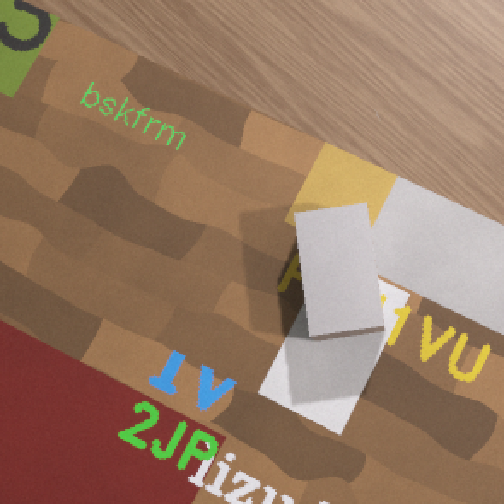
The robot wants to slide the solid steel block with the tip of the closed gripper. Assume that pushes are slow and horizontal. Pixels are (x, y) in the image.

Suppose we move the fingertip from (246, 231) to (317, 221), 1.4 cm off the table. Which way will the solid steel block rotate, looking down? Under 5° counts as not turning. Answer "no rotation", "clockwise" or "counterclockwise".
clockwise
